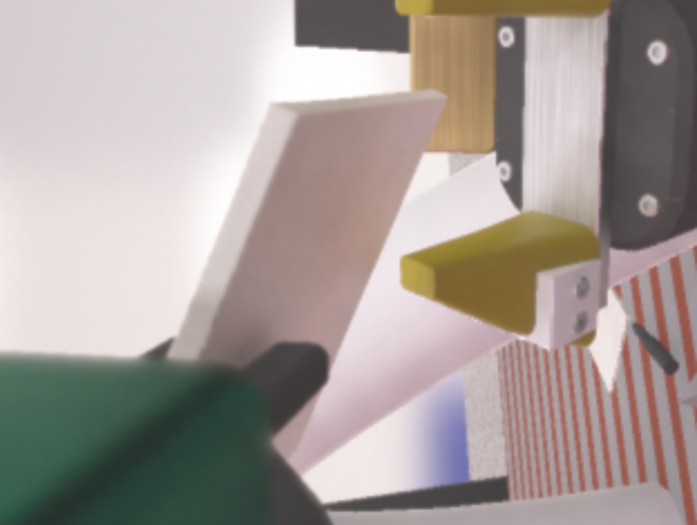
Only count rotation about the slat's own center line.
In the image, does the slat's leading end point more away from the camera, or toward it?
Away
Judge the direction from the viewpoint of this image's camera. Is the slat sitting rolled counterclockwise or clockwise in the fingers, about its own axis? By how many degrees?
Clockwise, 22°
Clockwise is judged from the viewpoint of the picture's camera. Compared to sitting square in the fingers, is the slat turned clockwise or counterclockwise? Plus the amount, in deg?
Clockwise, 22°
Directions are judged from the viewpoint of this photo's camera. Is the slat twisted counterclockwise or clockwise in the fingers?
Clockwise
